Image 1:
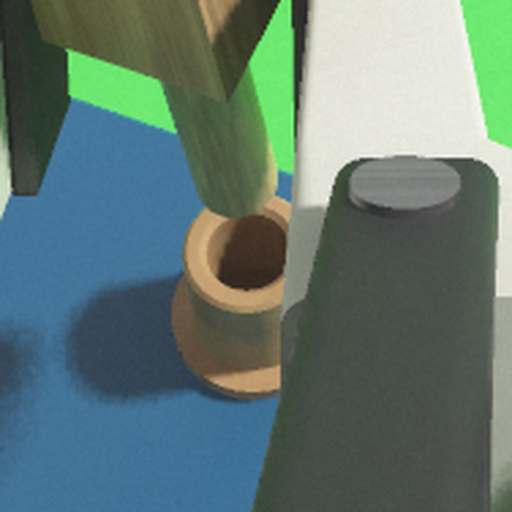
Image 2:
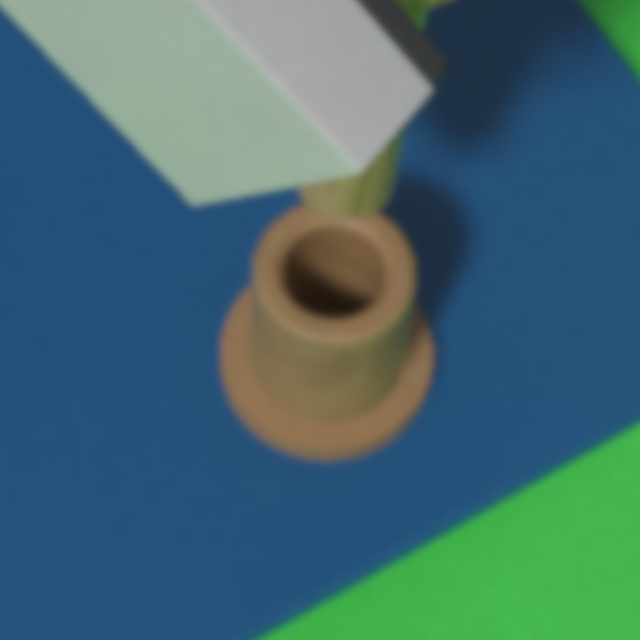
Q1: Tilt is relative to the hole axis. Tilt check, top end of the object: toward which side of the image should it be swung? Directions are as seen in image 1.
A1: Right
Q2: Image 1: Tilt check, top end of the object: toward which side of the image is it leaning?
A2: Left
